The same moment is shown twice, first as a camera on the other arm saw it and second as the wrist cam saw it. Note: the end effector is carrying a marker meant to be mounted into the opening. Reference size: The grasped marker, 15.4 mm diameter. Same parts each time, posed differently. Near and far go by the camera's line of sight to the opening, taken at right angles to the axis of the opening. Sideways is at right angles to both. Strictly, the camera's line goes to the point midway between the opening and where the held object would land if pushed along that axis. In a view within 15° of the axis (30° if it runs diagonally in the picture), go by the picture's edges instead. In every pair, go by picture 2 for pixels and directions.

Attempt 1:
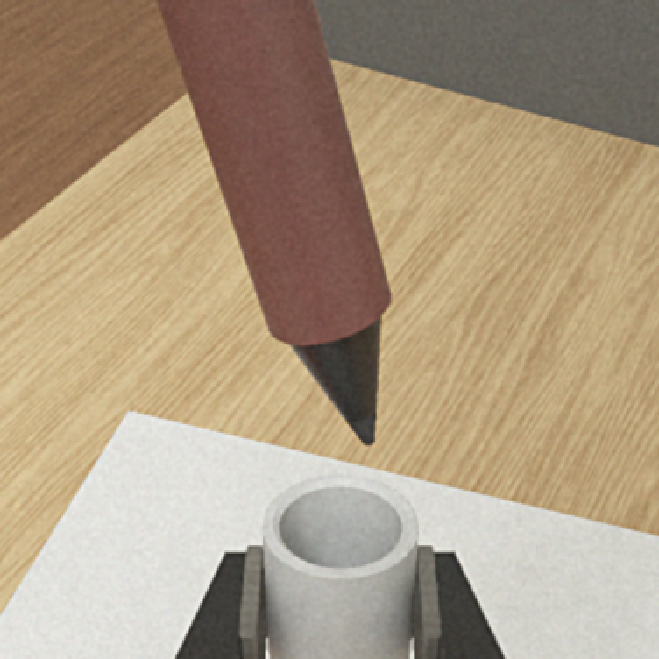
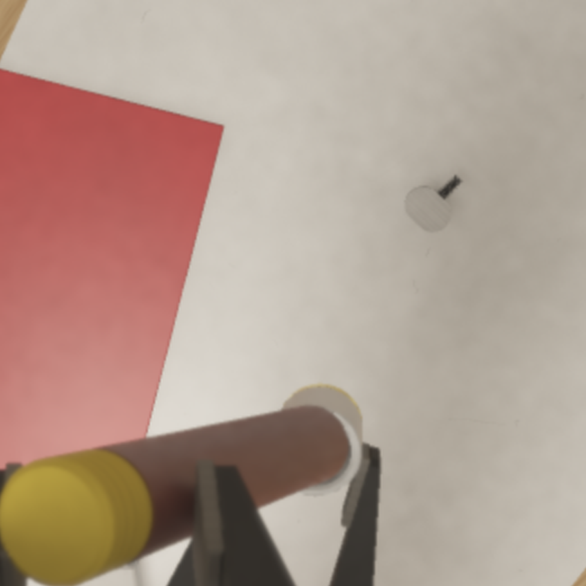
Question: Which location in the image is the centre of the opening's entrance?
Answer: [314, 451]
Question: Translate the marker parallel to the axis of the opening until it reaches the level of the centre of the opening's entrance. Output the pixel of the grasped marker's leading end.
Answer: [338, 428]

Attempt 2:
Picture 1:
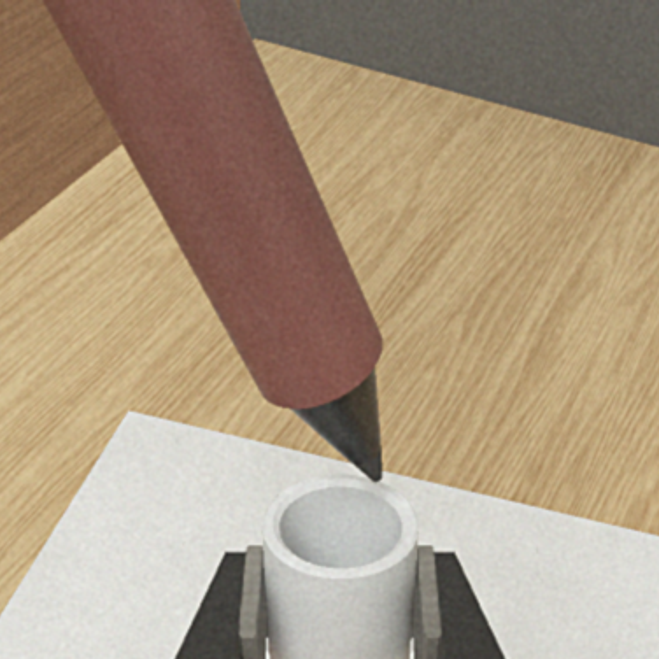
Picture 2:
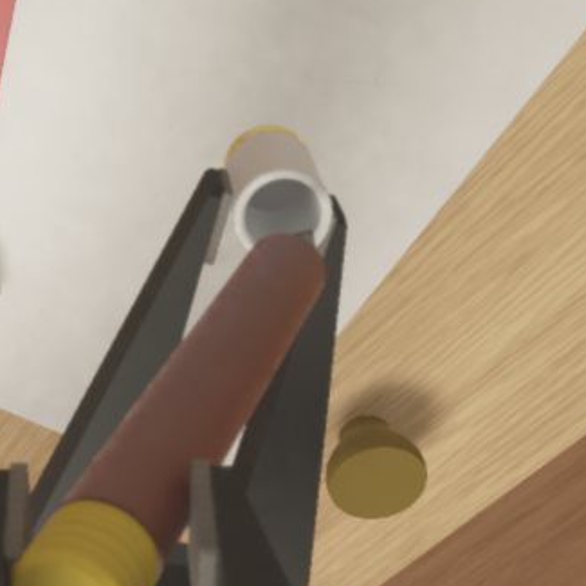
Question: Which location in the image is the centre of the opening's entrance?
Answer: [283, 216]
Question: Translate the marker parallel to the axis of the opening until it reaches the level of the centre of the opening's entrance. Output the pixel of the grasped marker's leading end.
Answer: [304, 220]

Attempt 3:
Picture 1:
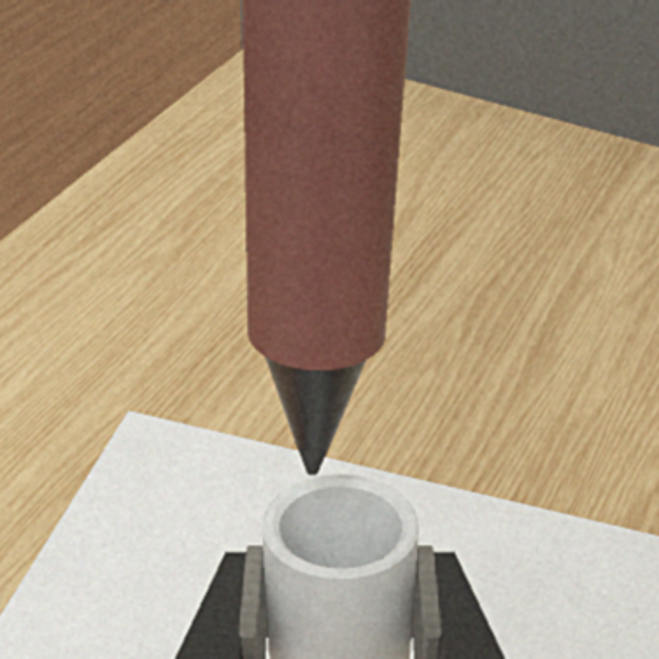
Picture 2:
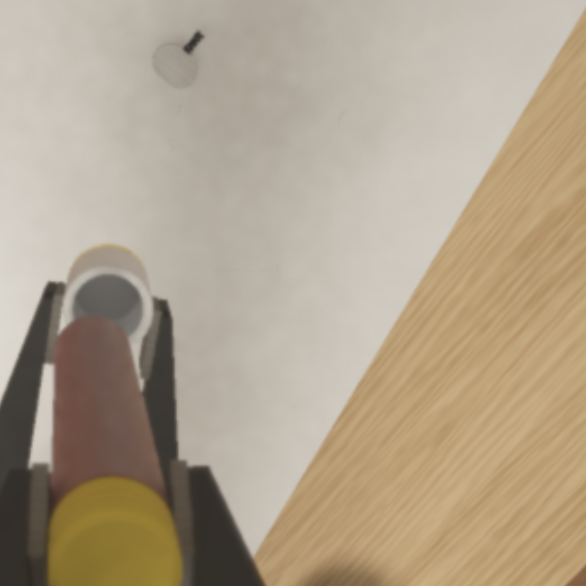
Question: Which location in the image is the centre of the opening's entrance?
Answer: [108, 309]
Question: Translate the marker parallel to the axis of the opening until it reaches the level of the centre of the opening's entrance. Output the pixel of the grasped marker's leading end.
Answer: [90, 319]

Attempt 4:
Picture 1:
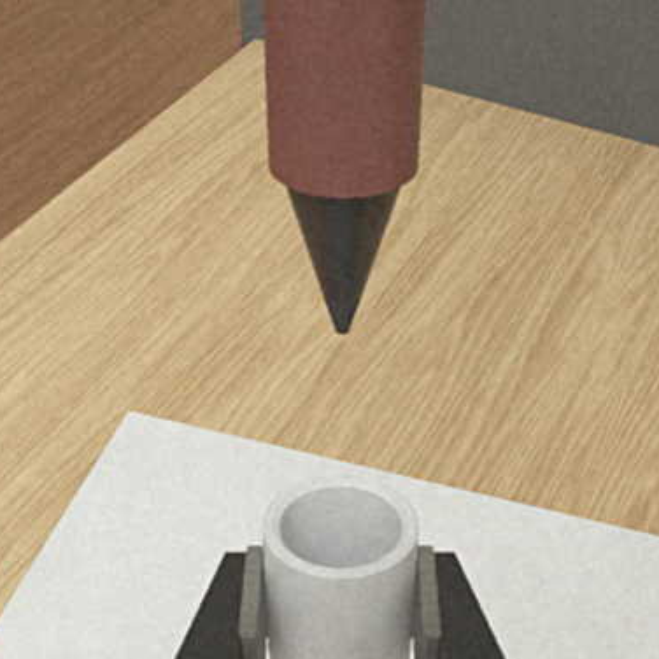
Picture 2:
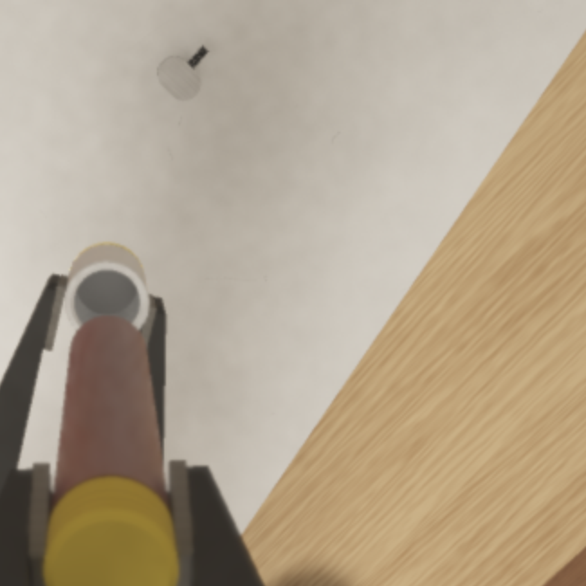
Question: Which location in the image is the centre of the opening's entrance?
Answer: [107, 303]
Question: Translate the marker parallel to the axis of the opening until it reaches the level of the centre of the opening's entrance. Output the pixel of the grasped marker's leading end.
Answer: [107, 303]

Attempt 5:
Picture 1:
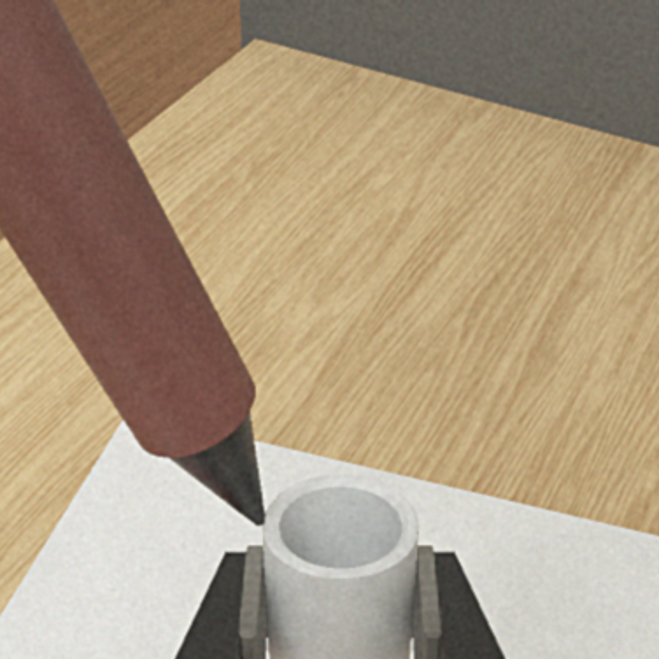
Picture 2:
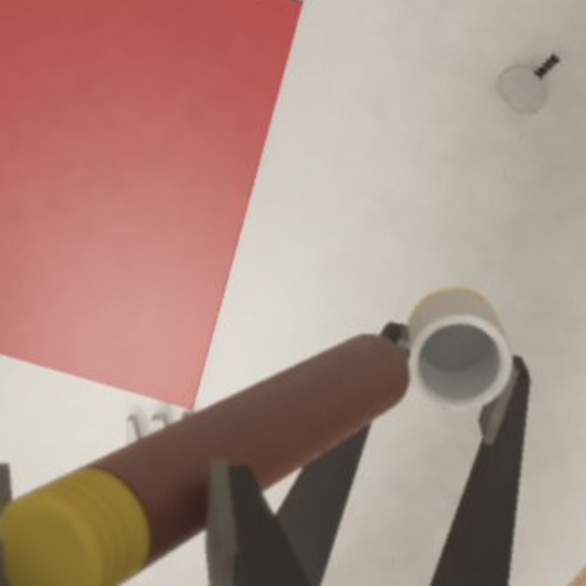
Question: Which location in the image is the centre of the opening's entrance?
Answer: [459, 363]
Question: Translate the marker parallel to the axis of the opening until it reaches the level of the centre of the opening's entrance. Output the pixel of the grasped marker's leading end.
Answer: [407, 352]
